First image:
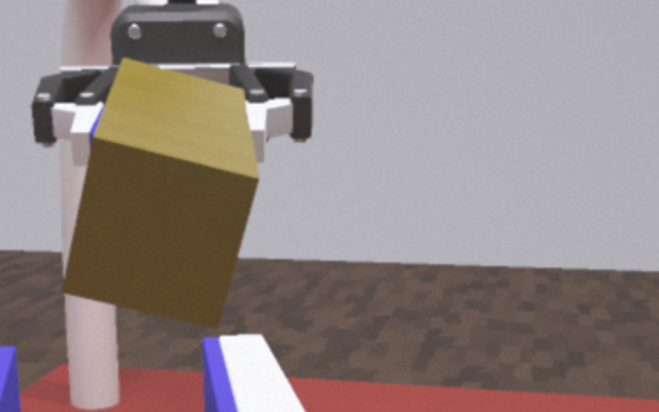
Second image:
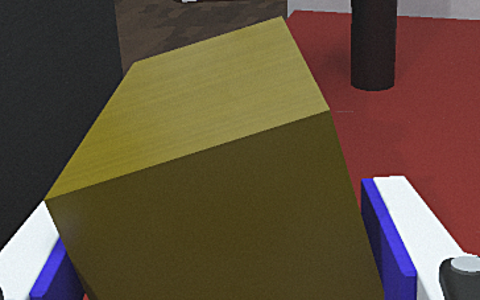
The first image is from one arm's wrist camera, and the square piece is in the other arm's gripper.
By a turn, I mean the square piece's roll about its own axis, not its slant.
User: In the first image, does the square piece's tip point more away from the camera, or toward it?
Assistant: toward
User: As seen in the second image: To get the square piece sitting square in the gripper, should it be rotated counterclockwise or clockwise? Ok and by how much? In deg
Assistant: 16° clockwise
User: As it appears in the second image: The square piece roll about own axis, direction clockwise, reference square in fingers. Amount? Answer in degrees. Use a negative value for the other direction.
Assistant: -16
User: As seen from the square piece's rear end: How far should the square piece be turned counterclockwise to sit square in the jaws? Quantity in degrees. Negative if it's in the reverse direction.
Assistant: -16
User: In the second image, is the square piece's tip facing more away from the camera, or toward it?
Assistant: away
